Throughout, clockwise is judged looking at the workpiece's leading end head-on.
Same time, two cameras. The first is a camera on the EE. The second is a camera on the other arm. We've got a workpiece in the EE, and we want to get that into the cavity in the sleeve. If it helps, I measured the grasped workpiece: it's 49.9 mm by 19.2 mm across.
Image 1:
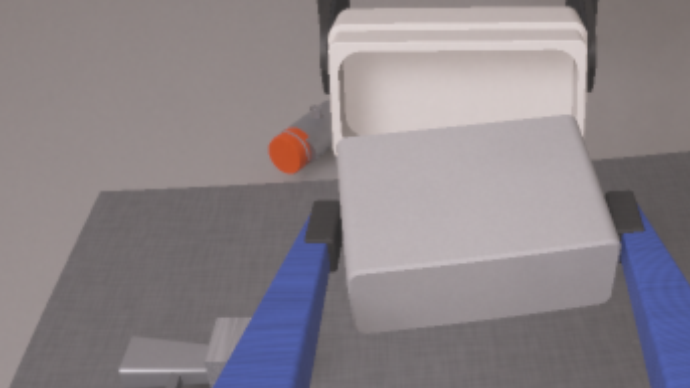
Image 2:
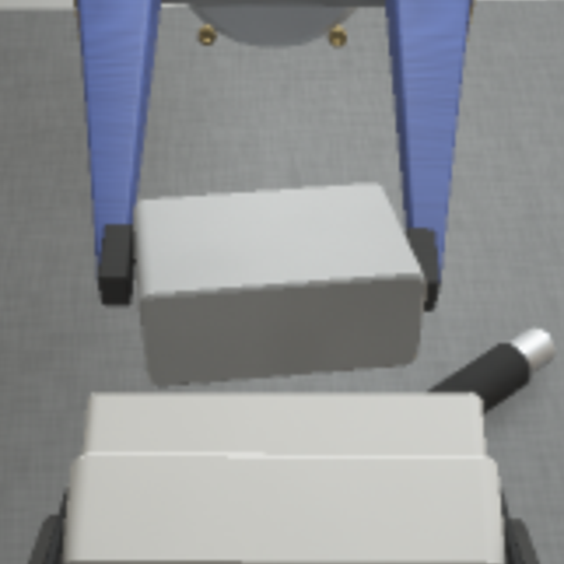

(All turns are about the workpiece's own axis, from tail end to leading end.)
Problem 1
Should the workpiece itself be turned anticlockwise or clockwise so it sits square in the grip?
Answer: Clockwise
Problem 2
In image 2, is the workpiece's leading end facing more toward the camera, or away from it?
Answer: Toward
